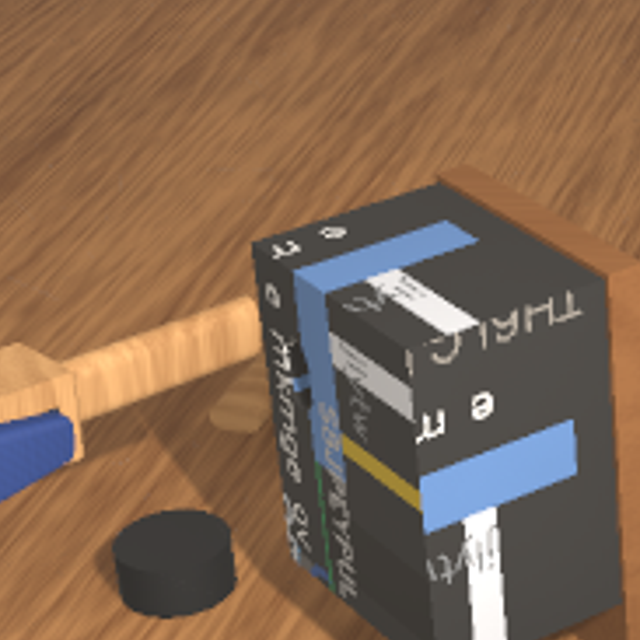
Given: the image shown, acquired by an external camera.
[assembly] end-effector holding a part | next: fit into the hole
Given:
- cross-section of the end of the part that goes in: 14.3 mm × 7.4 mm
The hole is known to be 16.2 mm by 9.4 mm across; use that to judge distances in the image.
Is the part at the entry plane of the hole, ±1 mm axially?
yes
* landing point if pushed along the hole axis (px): [253, 324]
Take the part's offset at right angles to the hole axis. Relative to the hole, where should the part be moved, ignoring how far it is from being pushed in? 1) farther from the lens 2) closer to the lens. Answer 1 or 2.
2
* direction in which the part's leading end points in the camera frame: [0.71, -0.32, 0.63]
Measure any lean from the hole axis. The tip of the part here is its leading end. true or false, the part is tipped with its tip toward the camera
false
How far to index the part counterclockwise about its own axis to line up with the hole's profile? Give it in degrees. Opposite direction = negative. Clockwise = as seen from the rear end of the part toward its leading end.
-1
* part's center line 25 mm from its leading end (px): [156, 360]
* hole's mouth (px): [298, 374]
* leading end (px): [250, 325]
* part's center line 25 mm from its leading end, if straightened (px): [148, 360]
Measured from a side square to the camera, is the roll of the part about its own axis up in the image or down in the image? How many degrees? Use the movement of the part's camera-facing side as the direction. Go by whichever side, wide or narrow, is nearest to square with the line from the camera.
29° down
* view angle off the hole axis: 67°
